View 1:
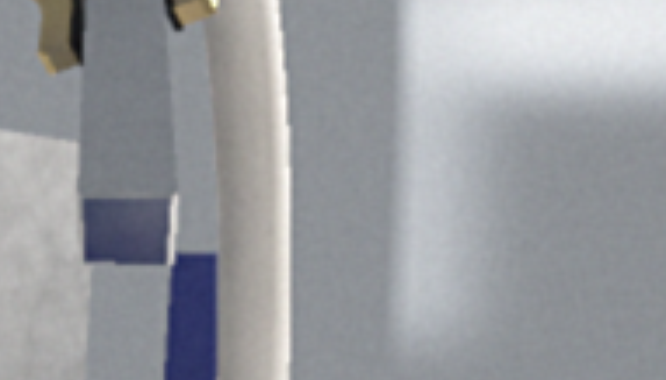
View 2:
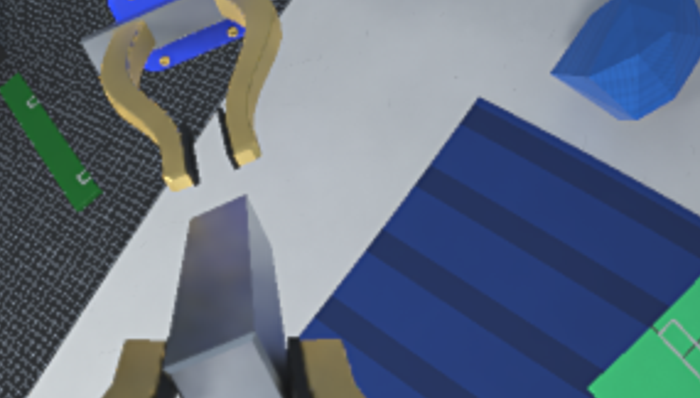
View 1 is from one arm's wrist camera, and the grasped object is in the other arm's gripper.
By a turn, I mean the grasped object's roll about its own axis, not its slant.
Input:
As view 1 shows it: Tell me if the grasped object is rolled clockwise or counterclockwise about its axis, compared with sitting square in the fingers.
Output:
clockwise
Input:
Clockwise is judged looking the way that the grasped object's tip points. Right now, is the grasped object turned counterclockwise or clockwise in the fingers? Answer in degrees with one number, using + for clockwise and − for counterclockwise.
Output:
-25
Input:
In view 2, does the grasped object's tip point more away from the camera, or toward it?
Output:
away
